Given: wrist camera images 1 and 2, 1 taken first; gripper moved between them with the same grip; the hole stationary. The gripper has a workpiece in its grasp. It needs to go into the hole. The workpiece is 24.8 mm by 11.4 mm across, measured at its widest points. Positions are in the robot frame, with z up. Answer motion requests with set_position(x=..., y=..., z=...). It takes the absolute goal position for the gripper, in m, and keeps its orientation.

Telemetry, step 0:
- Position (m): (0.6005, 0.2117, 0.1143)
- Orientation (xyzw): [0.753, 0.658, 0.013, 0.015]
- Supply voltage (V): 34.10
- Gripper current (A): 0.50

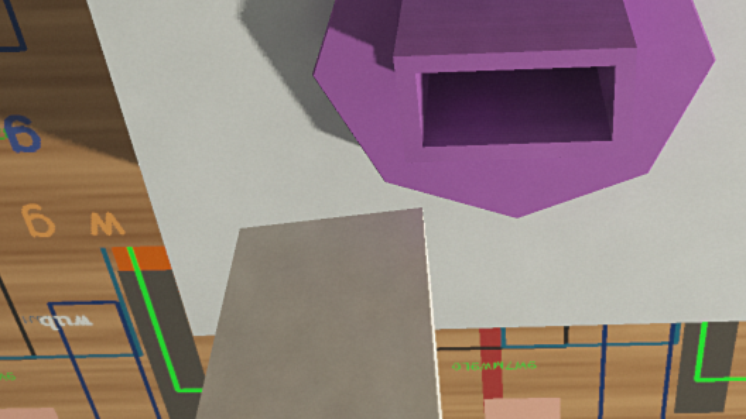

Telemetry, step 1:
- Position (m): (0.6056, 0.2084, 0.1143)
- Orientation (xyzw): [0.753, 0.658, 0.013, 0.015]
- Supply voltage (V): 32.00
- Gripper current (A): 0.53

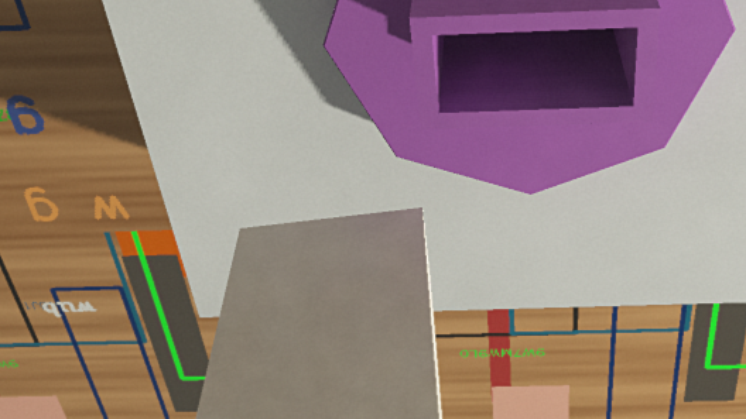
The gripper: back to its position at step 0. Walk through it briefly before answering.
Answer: Now at (0.6056, 0.2084, 0.1143)
Move by (-0.0051, 0.0033, 0.0000)
x: 0.6056 - 0.0051 = 0.6005
y: 0.2084 + 0.0033 = 0.2117
z: 0.1143 + 0.0000 = 0.1143
=> set_position(x=0.6005, y=0.2117, z=0.1143)

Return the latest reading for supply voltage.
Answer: 32.00 V
